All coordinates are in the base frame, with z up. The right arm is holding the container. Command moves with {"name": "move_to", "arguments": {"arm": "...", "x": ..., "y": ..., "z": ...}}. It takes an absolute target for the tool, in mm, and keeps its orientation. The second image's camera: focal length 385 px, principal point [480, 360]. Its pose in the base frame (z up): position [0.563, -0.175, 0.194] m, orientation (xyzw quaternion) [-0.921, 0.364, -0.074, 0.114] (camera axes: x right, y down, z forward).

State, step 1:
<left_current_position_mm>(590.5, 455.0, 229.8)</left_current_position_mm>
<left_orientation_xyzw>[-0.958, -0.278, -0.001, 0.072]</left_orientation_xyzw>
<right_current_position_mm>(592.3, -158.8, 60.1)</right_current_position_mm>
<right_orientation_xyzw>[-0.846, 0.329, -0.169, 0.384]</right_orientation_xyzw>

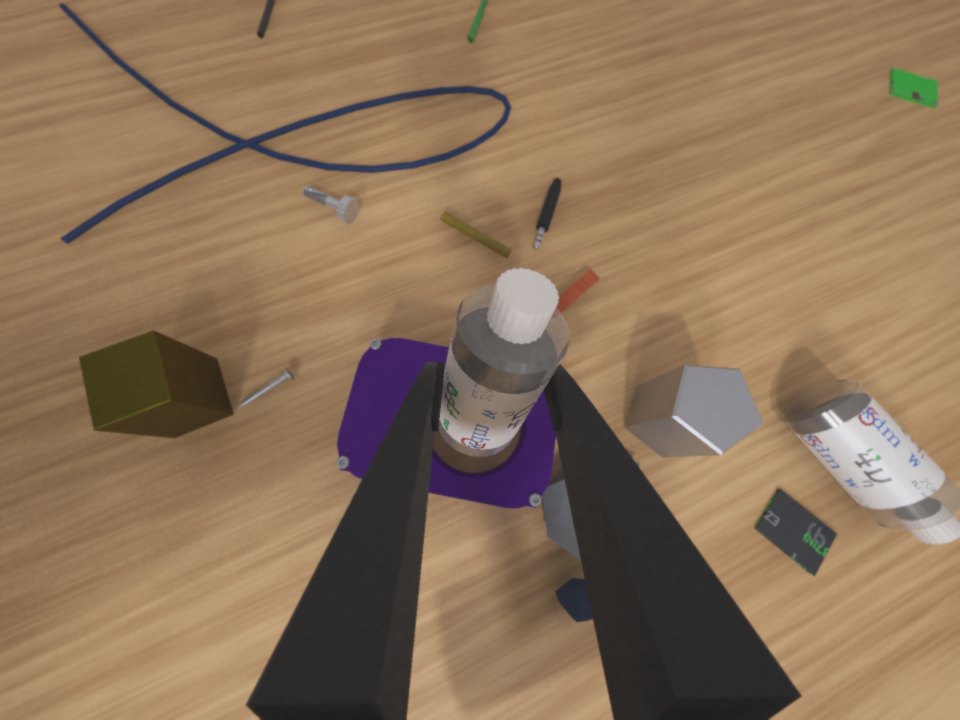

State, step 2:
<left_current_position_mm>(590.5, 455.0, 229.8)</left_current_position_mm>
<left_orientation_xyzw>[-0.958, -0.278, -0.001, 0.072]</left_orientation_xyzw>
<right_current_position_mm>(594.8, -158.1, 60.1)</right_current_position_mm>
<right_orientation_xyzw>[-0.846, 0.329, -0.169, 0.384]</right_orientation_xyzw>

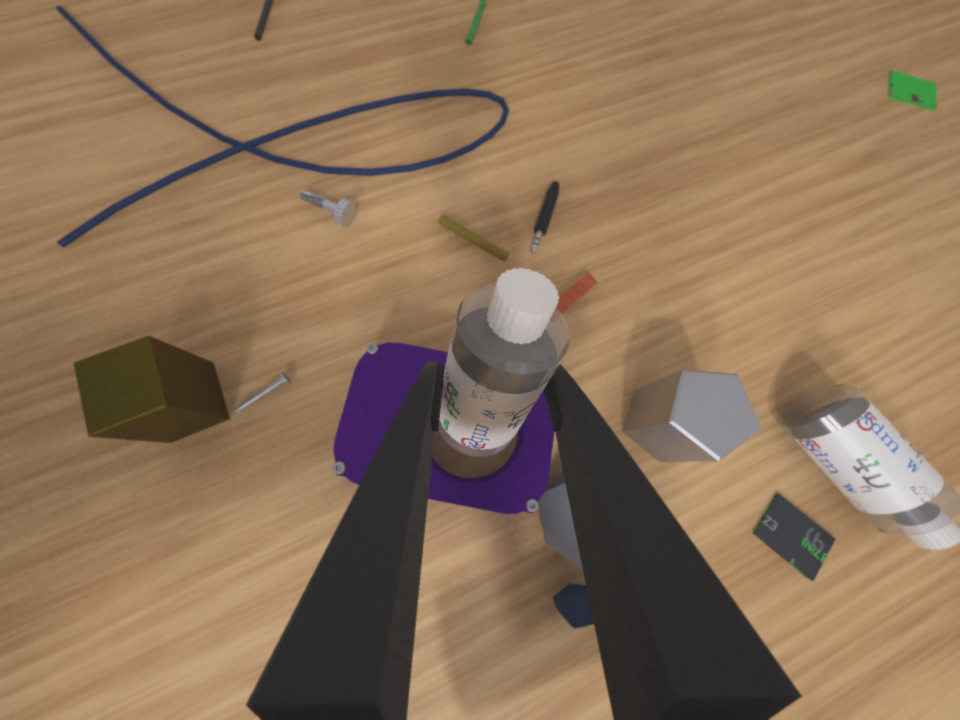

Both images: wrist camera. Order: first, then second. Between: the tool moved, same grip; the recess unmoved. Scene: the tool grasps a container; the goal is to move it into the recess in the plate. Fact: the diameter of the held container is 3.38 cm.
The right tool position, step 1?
(592.3, -158.8, 60.1)
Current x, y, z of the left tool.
(590.5, 455.0, 229.8)
